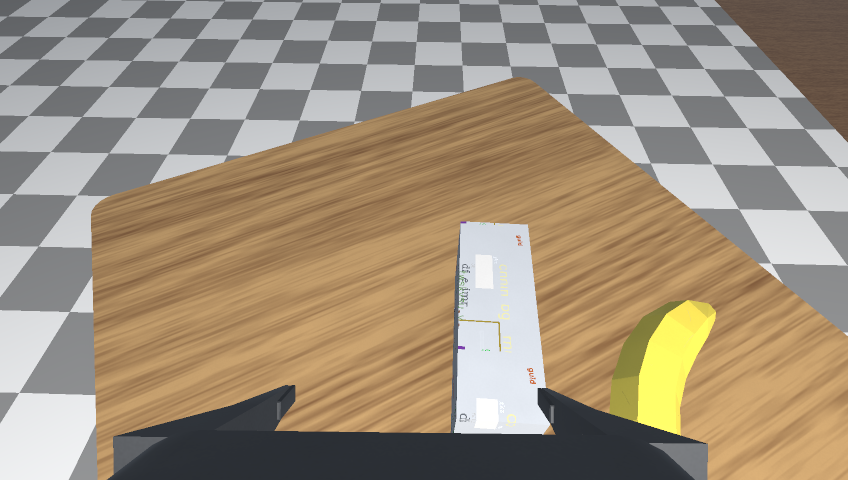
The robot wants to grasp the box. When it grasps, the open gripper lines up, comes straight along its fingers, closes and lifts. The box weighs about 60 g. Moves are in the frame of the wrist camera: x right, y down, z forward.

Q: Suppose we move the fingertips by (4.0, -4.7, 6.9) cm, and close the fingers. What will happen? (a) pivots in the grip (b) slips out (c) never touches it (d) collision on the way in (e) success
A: c

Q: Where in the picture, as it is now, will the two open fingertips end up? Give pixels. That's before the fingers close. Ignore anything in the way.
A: (410, 256) and (578, 257)
